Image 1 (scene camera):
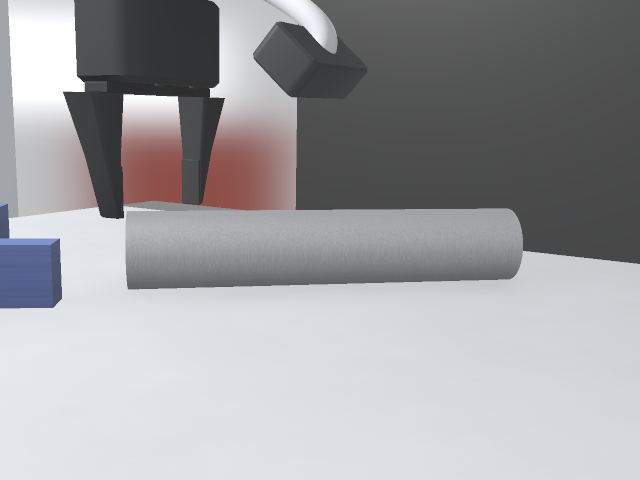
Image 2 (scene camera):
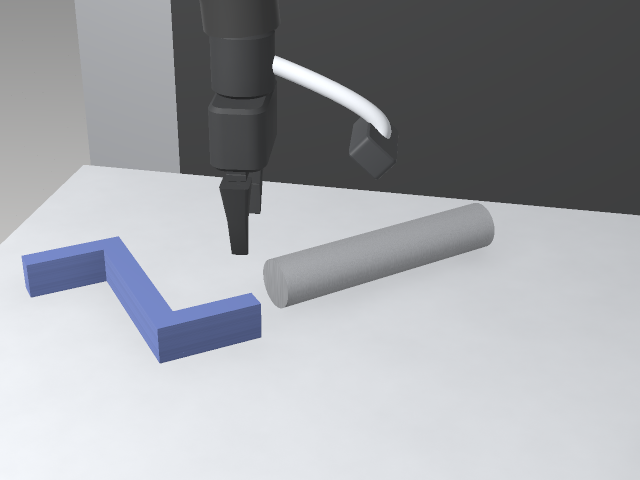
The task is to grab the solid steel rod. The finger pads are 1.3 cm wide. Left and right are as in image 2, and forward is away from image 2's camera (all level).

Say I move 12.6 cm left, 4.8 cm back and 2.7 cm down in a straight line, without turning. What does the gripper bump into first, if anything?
The Z-shaped block
